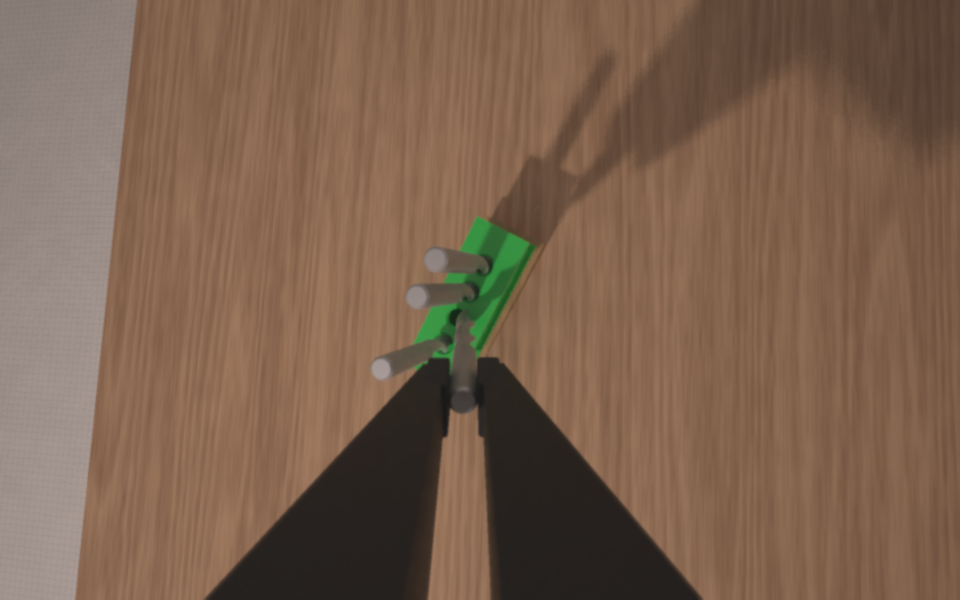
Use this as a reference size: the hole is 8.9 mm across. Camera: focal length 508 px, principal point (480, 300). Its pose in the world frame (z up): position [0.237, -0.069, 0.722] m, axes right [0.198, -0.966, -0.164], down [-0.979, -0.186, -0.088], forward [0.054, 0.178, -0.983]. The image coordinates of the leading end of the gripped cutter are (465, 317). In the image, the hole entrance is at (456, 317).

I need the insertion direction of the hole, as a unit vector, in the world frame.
[0.14, -0.04, -0.99]
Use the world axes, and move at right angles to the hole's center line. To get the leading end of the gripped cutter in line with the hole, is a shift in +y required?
yes
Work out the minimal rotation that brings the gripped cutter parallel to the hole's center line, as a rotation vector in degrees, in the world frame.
[-16, 8, -3]
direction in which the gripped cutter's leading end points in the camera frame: [-0.02, -0.22, 0.97]
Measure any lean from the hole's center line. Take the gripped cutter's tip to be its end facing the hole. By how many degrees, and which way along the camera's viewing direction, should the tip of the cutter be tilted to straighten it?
11° toward the camera
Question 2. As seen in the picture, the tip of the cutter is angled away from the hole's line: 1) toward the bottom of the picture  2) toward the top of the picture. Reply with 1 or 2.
2
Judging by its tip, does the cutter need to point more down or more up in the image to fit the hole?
down
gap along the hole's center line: 1.0 mm
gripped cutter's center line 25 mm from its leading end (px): (465, 332)
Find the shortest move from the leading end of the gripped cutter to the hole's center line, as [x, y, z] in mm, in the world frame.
[-1.0, 4.7, -0.3]
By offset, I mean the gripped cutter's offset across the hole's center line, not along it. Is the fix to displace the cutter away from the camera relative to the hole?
Yes
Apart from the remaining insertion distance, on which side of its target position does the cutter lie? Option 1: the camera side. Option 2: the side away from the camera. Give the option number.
1
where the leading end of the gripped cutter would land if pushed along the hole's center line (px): (466, 317)
